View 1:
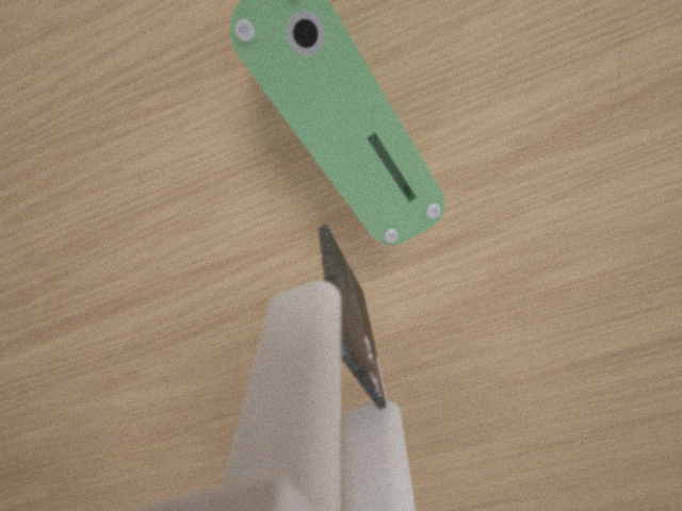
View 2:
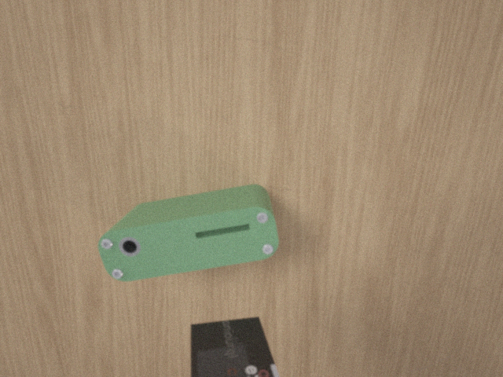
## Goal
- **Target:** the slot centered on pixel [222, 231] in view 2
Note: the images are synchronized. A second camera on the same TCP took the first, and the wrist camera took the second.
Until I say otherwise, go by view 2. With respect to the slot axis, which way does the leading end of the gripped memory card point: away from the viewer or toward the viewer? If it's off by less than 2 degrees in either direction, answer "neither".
away

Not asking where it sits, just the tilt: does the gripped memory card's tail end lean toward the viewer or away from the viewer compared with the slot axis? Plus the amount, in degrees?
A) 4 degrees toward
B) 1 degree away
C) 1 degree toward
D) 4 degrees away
A

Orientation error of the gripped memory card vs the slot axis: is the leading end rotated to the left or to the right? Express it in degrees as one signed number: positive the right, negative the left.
-11

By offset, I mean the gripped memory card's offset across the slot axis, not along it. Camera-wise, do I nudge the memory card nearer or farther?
nearer

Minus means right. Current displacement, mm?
-6 mm

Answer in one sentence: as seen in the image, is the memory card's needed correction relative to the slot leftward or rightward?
Its needed correction is leftward.

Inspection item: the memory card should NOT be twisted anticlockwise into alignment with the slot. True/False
False
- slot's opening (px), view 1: (392, 169)
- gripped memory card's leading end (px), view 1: (342, 261)
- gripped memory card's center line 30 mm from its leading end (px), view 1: (361, 370)
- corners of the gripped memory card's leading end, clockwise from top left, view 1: (317, 226), (326, 223), (363, 290), (355, 293)
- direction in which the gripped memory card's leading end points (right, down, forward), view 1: [-0.11, -0.65, 0.76]
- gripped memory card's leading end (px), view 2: (225, 322)
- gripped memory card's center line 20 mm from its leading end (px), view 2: (233, 371)
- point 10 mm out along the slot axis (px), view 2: (220, 241)
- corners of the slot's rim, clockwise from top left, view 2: (195, 232), (248, 223), (250, 229), (196, 238)
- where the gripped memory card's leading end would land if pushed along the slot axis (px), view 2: (231, 267)
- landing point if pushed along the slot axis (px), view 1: (342, 203)
